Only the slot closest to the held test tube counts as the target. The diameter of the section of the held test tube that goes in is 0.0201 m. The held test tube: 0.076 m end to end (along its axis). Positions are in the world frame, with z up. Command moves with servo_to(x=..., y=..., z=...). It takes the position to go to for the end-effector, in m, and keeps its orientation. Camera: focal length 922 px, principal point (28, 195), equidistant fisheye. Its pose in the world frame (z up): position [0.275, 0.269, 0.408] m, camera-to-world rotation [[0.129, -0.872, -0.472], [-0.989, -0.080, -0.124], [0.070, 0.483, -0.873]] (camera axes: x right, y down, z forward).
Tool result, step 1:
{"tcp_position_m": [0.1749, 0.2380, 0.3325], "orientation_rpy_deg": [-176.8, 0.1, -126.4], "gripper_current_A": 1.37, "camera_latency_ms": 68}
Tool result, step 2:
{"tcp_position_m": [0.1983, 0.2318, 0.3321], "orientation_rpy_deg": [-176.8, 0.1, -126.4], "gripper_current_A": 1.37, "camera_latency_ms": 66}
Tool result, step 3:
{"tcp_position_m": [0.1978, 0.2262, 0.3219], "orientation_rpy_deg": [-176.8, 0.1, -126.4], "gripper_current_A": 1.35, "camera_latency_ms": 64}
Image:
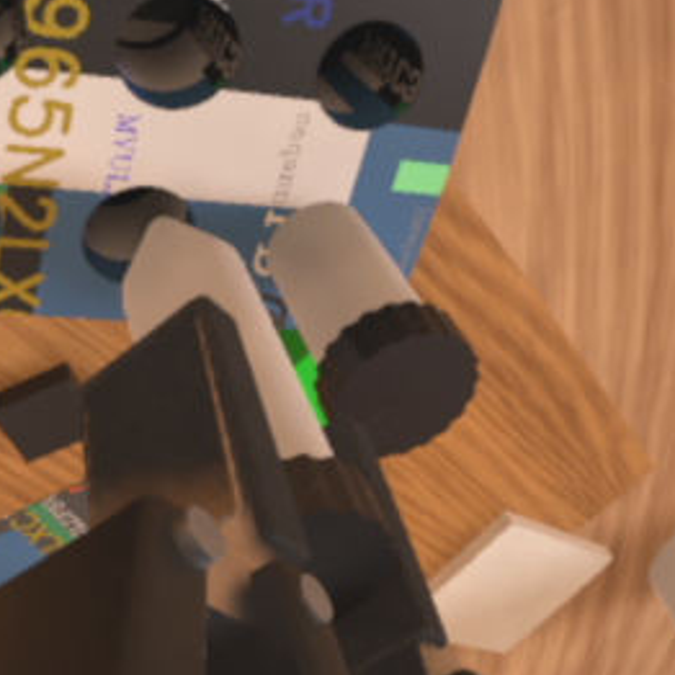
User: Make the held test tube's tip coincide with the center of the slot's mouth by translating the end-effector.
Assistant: servo_to(x=0.1950, y=0.2295, z=0.3204)
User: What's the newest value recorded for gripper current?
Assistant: 1.35 A
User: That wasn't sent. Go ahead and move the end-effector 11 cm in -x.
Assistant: servo_to(x=0.0878, y=0.2262, z=0.3219)
